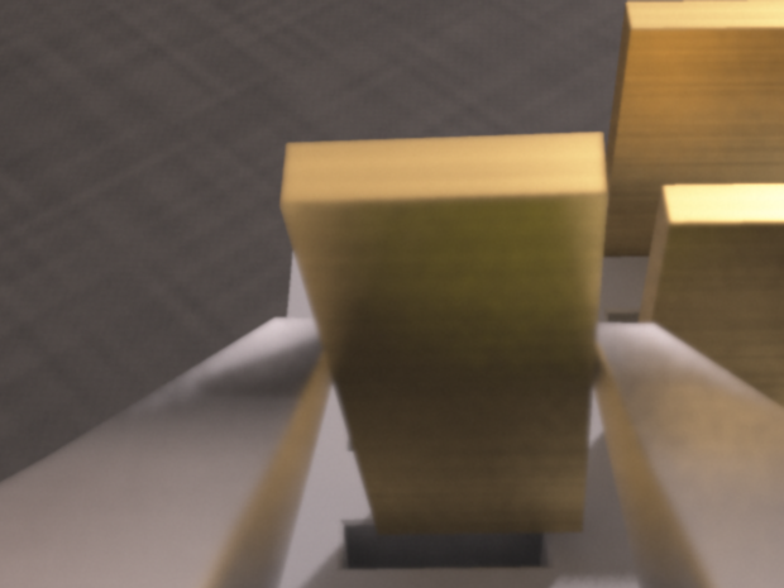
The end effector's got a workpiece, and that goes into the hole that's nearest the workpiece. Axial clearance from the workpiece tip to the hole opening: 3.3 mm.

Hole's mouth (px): [444, 543]
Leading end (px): [479, 511]
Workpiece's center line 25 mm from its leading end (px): [469, 421]
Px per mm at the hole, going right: 7.6
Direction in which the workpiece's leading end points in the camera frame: [0.07, 0.50, 0.86]
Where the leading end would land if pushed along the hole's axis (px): [479, 525]

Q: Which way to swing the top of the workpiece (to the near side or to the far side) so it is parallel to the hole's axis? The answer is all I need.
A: Far side

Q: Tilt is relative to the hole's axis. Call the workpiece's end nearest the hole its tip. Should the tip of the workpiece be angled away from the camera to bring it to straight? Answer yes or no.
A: no

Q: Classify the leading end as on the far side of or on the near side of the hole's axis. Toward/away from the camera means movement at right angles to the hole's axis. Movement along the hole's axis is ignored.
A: Far side

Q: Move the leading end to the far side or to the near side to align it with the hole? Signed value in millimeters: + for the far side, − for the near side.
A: -3

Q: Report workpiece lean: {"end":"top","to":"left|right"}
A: {"end":"top","to":"left"}

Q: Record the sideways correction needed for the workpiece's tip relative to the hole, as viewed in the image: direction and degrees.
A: Left, 4°

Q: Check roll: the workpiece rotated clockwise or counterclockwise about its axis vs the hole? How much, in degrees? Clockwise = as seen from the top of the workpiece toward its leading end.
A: Clockwise, 2 deg

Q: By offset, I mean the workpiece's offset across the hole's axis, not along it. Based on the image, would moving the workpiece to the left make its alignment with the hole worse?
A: No
